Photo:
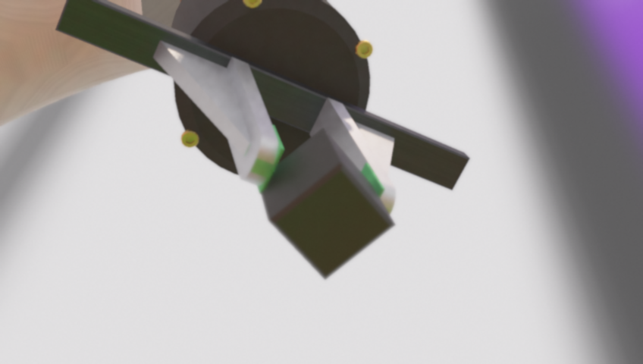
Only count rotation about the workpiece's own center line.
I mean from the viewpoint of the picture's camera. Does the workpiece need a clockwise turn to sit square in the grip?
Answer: No
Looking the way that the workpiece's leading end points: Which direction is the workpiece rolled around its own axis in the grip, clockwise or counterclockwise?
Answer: Counterclockwise
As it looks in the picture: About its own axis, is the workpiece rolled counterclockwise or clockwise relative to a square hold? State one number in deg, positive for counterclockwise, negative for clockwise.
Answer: -26
